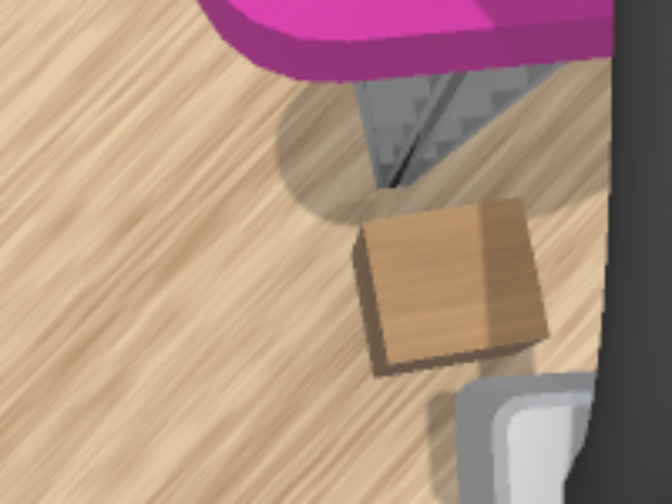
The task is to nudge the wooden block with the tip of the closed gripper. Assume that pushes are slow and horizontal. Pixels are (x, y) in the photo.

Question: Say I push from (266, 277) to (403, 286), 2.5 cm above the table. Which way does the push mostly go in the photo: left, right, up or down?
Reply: right

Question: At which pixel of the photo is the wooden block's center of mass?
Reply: (443, 292)

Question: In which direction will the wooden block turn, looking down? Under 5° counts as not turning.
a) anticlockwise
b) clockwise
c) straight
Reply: c
